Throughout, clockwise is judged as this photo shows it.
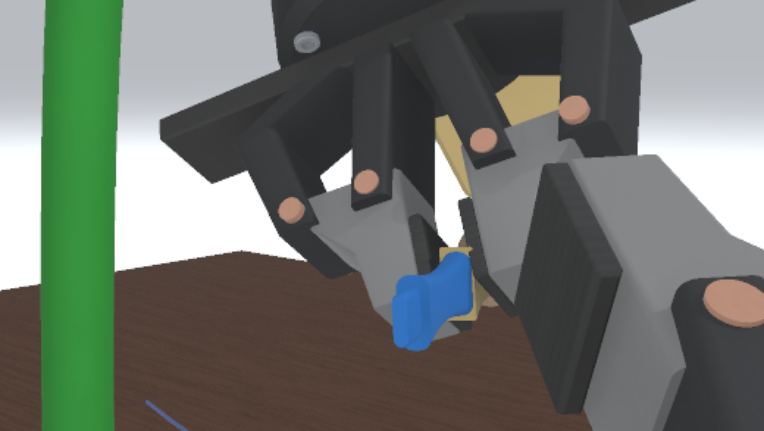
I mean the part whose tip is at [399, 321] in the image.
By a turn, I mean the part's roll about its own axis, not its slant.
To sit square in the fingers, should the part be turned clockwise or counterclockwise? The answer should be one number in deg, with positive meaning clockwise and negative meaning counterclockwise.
-16.4
